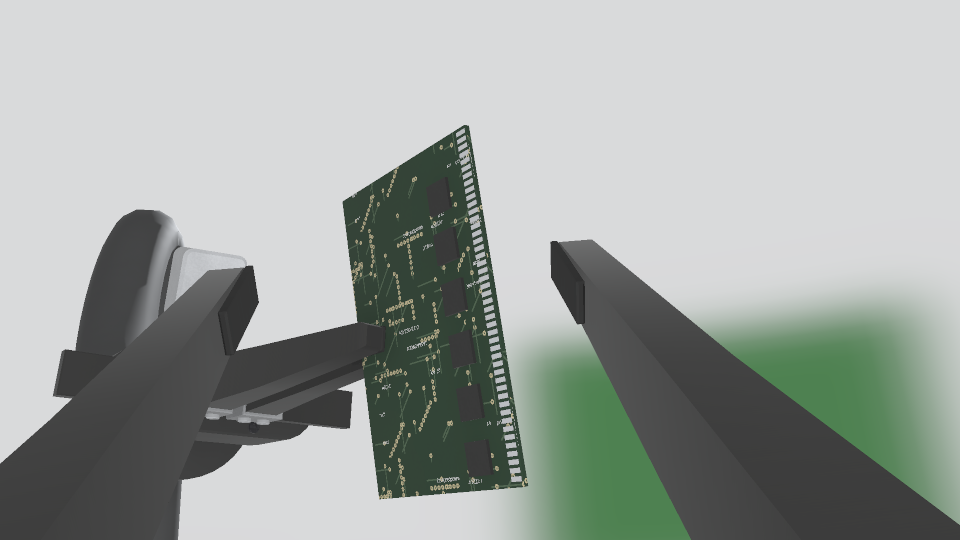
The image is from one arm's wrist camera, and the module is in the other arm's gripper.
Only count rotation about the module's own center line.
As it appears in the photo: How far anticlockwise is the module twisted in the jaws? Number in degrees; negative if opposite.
12
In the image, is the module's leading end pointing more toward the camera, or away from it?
Toward
